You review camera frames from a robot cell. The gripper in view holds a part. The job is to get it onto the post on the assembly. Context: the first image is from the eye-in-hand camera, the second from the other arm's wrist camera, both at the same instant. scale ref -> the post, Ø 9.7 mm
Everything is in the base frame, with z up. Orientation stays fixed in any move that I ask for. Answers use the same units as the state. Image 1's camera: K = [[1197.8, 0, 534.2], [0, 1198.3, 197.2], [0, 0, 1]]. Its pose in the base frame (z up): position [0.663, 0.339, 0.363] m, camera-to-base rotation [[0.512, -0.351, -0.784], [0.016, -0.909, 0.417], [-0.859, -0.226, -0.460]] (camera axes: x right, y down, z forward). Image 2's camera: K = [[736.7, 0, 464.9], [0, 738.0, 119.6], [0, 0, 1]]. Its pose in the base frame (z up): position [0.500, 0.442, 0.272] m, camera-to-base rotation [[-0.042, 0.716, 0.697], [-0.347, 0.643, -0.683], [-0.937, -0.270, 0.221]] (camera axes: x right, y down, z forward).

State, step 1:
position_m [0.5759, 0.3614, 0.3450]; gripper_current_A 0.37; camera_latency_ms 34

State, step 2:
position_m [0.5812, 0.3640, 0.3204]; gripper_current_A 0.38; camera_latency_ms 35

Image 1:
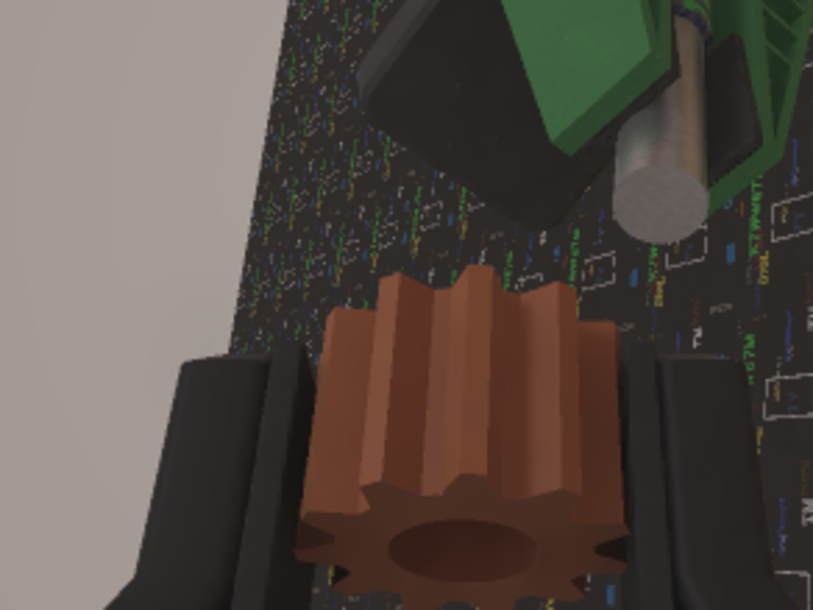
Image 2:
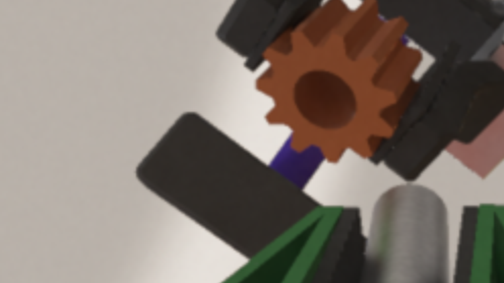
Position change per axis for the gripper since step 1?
[0.0053, 0.0026, -0.0246]

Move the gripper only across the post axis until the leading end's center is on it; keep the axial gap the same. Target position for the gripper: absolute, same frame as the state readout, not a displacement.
[0.5857, 0.3604, 0.3060]

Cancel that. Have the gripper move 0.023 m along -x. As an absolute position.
[0.5582, 0.3640, 0.3204]

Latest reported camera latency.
35 ms
